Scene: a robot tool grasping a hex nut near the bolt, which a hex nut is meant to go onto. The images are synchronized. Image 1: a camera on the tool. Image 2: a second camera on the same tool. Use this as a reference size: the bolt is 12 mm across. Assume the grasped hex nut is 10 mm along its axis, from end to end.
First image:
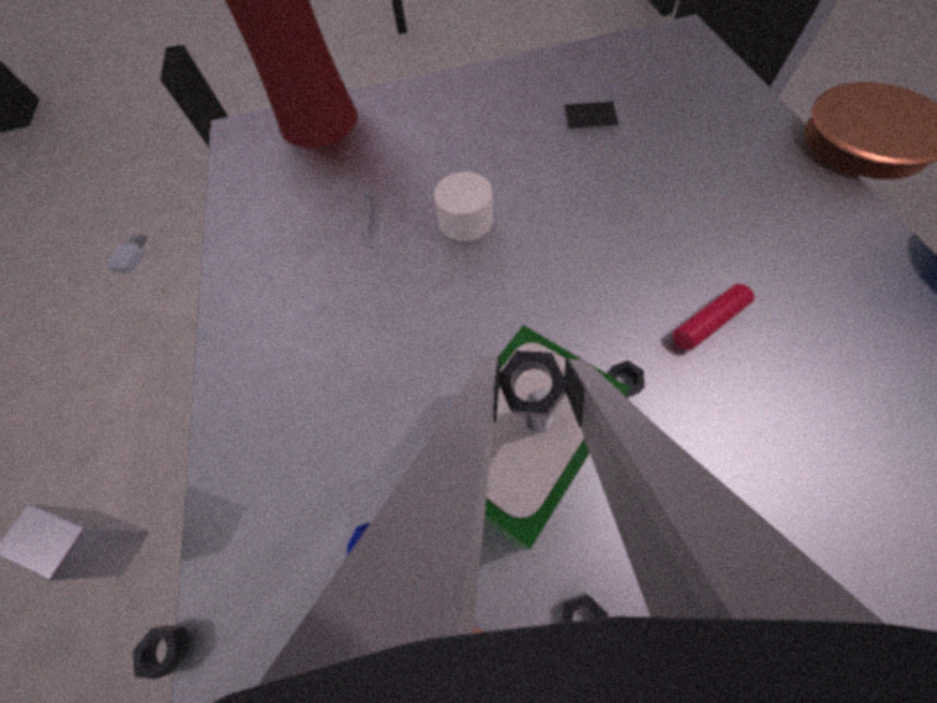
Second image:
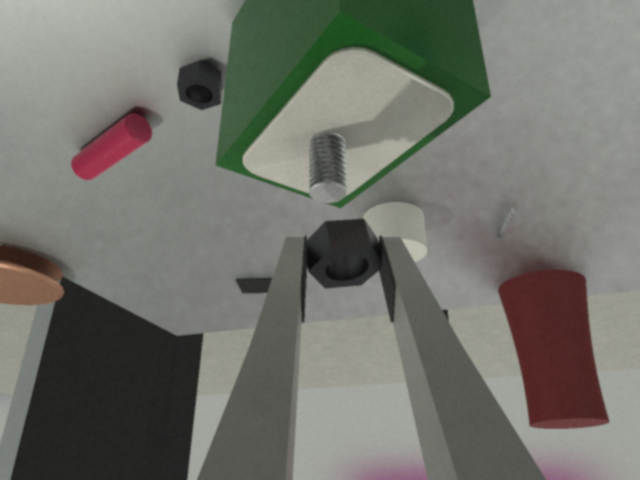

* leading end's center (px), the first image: (534, 387)
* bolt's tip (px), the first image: (541, 403)
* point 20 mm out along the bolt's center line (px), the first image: (546, 383)
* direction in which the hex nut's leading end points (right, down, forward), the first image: [0.23, 0.28, 0.93]
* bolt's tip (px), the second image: (327, 193)
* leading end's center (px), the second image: (340, 240)
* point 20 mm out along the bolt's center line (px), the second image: (327, 252)
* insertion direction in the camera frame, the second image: [0.01, -0.89, 0.46]
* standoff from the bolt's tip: 16 mm
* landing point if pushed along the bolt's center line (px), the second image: (340, 193)
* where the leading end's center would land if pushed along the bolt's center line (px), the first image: (530, 403)

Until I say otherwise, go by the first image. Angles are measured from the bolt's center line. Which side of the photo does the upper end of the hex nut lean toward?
The left.

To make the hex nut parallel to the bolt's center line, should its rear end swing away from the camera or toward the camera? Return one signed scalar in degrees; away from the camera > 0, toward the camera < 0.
+11.8

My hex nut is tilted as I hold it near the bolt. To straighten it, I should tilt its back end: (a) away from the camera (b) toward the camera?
a

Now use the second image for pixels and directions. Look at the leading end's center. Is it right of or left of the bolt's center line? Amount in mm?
4 mm right

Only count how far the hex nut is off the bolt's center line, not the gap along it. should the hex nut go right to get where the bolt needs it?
no
